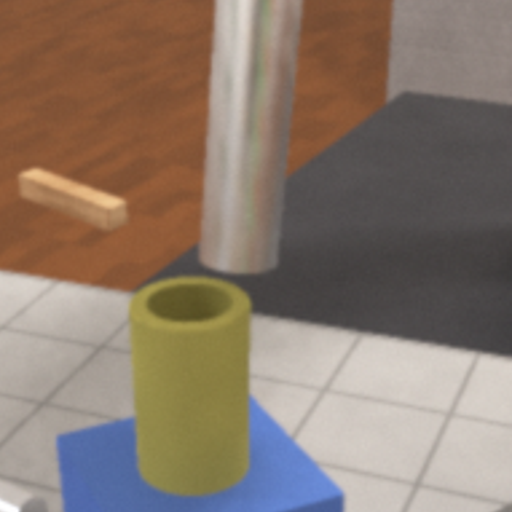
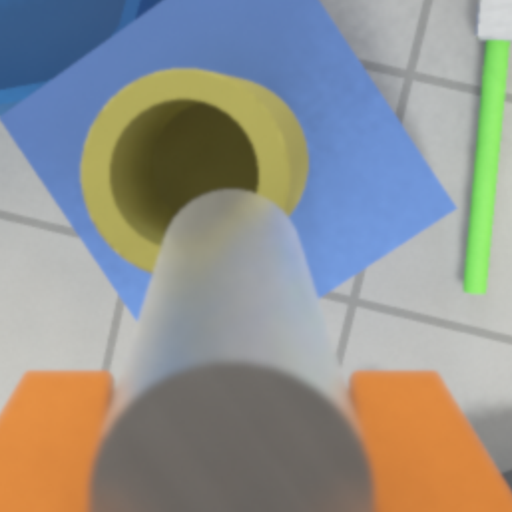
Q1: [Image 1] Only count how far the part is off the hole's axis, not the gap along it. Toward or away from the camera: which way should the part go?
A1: Toward the camera
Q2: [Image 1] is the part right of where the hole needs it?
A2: yes
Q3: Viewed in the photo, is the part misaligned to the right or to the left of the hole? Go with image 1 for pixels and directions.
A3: Right
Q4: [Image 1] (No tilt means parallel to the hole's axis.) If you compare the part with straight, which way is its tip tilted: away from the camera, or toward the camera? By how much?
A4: Toward the camera, 6 degrees
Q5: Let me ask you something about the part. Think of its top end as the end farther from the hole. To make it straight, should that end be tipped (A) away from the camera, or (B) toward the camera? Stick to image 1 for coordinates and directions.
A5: B
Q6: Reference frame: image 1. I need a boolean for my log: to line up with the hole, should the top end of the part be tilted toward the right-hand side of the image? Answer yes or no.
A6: no
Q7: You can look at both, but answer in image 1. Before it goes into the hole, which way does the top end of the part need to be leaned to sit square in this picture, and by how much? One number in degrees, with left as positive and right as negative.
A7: 5°
